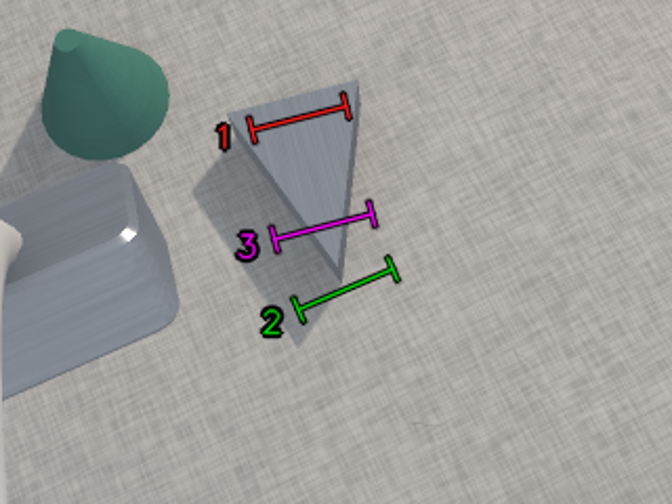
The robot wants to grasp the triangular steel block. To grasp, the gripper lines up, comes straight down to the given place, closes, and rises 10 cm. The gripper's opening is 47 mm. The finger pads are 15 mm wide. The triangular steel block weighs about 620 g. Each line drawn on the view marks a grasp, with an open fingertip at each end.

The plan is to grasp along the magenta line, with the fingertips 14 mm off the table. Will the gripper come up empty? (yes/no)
yes
